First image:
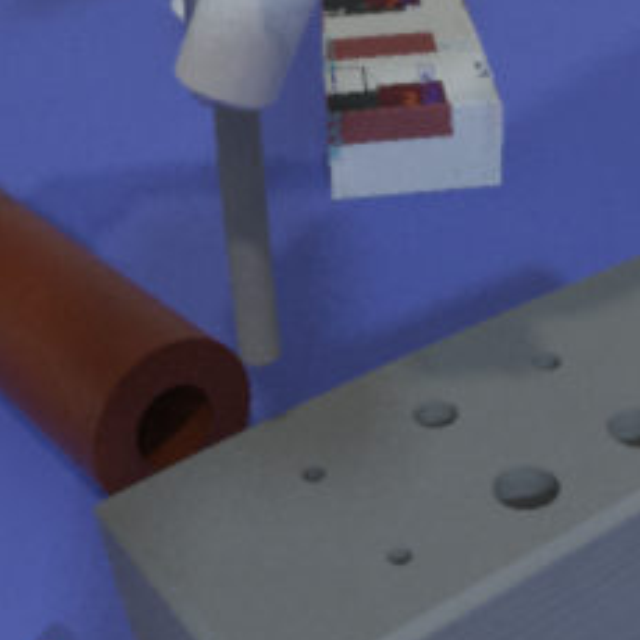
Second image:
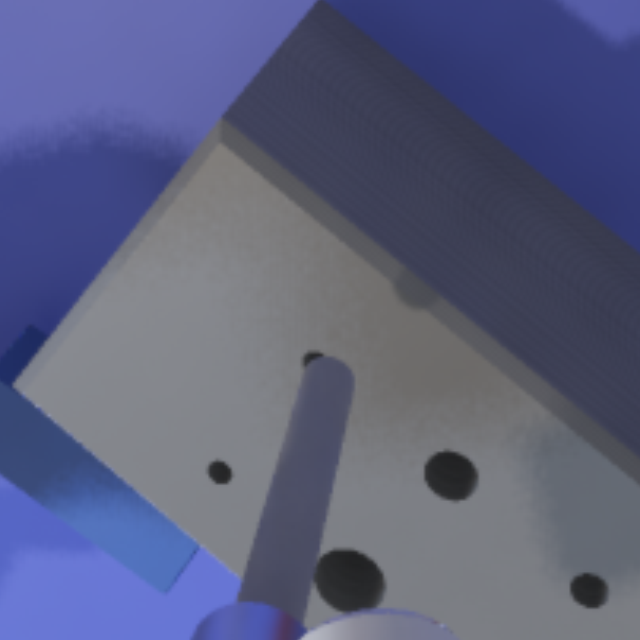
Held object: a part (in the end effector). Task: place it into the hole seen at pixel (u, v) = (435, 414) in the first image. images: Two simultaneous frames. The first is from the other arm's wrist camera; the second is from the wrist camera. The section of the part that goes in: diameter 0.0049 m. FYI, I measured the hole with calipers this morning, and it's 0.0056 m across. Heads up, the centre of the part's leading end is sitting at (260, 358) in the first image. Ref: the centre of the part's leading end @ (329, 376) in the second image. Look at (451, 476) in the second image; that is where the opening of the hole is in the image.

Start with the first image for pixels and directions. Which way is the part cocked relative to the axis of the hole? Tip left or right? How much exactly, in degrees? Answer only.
Left, 1°

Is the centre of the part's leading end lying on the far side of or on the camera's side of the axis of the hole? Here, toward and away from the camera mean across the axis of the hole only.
Camera's side

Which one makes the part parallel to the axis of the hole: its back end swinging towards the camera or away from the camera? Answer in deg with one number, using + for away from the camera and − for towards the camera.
-4

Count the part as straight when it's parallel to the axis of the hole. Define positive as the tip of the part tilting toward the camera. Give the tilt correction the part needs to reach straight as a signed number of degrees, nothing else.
-4
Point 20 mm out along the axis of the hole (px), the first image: (428, 276)
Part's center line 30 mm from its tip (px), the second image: (265, 630)
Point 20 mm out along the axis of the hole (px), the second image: (423, 625)
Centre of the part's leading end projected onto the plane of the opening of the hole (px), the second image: (356, 306)
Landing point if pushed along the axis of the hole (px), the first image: (274, 443)
